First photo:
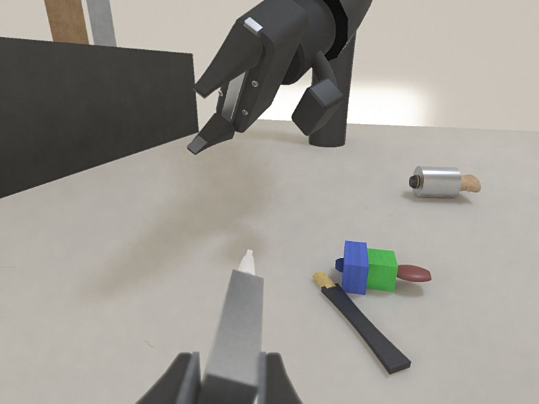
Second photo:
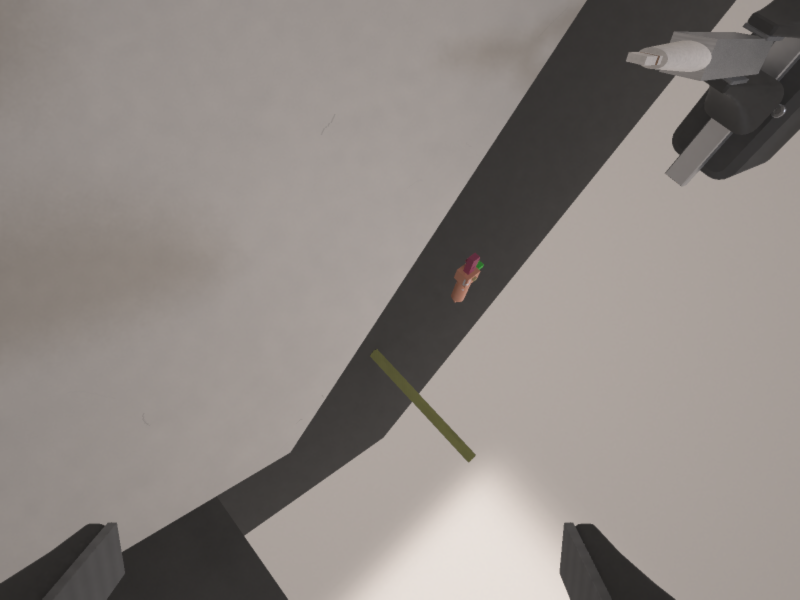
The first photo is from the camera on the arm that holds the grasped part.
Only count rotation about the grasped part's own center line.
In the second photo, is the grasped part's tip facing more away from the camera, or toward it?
toward
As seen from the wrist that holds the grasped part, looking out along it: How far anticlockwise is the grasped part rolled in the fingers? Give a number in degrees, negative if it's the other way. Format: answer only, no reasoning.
-17.6
